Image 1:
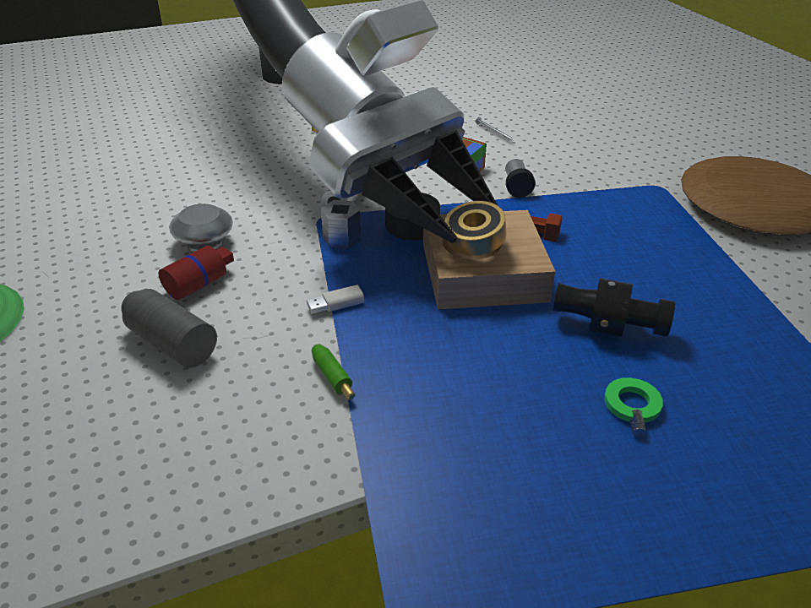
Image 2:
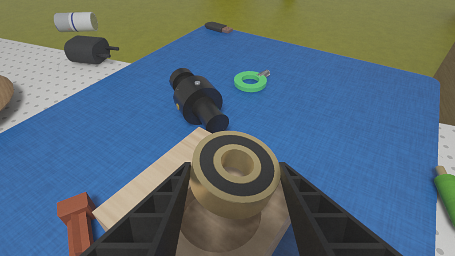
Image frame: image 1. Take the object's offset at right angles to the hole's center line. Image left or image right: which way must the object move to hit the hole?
Image left

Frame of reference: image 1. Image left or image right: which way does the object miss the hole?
Image right

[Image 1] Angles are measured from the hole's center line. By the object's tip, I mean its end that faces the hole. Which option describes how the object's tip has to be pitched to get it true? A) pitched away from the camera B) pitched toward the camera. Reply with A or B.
B

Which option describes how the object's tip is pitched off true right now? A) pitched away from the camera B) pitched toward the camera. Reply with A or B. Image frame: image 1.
A

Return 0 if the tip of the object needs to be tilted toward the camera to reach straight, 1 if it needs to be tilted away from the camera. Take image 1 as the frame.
0

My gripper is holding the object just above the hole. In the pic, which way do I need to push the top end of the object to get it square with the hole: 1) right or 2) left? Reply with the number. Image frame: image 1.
1

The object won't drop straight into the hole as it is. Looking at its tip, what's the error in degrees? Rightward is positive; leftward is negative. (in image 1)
+9°

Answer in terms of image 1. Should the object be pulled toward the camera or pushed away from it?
pushed
